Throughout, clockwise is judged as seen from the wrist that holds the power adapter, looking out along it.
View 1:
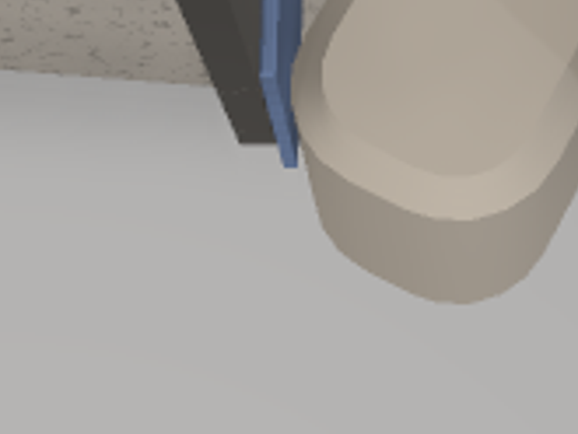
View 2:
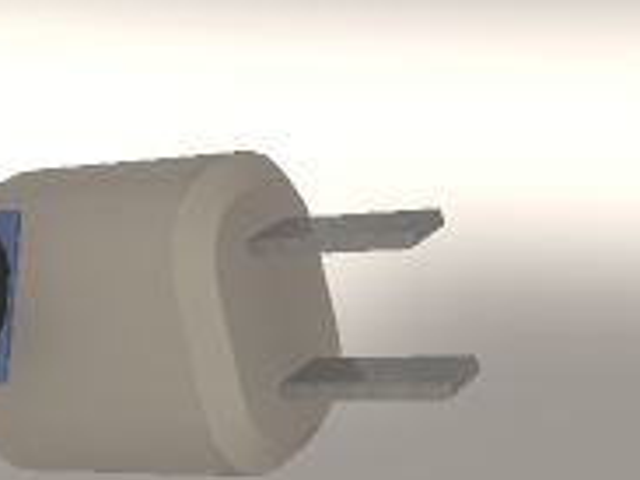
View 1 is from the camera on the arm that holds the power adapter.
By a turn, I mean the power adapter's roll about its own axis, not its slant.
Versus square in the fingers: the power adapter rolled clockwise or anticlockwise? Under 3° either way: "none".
Clockwise
